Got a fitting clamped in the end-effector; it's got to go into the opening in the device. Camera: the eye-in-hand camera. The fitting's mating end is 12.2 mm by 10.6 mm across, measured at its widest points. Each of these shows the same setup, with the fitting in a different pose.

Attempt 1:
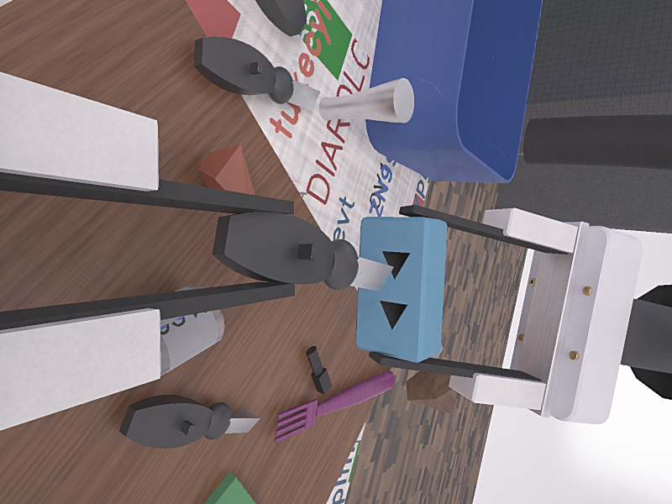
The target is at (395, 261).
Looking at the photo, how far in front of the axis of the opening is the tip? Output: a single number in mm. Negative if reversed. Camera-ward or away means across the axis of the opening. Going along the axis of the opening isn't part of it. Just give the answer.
2.9
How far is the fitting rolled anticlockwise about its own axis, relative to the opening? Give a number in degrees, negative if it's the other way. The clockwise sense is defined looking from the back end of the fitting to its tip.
3

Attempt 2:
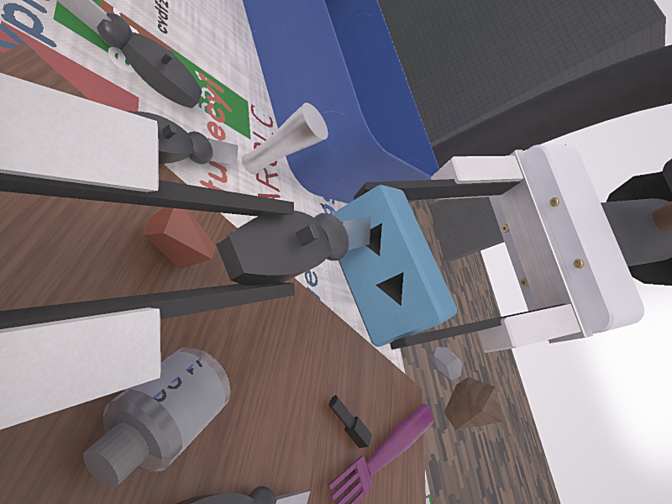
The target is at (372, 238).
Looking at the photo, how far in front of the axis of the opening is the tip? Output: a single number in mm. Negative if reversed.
-1.9
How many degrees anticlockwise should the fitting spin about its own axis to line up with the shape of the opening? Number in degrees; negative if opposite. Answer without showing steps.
2

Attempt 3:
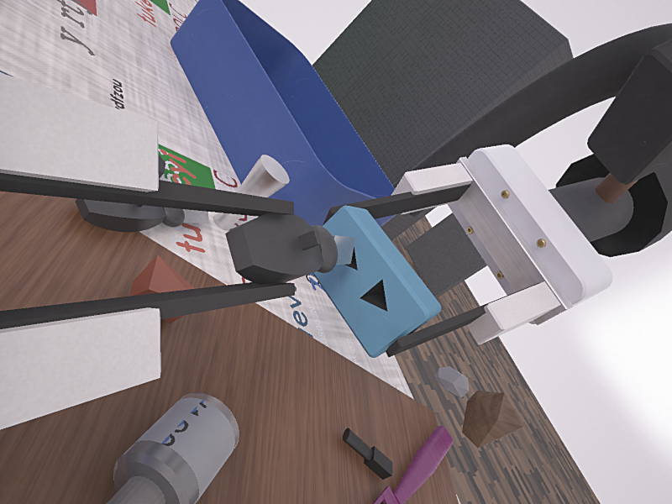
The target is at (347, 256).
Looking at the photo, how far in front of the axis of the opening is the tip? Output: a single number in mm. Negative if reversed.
3.9
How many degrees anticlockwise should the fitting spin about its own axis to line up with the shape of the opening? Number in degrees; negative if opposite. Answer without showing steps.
21

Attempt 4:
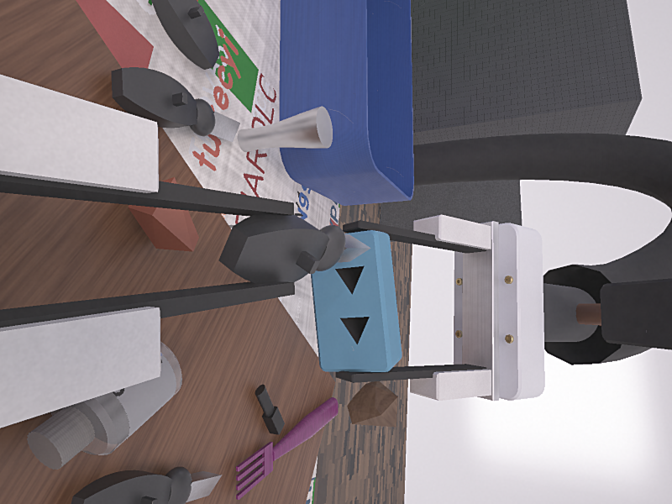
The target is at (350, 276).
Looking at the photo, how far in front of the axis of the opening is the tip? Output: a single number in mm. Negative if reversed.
7.6
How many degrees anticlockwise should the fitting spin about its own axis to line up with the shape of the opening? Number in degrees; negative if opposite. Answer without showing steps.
36
